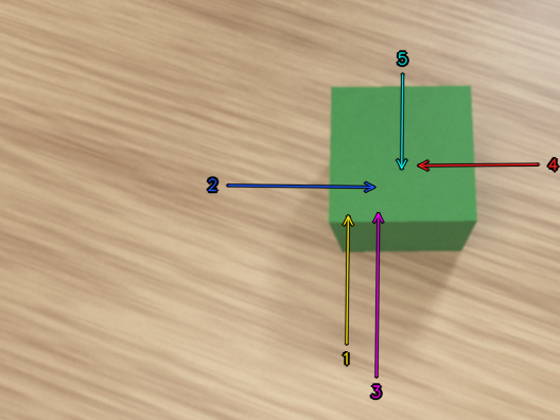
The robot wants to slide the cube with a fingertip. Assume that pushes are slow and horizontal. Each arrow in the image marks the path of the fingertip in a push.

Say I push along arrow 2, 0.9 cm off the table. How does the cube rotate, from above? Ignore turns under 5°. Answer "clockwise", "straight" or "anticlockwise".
straight
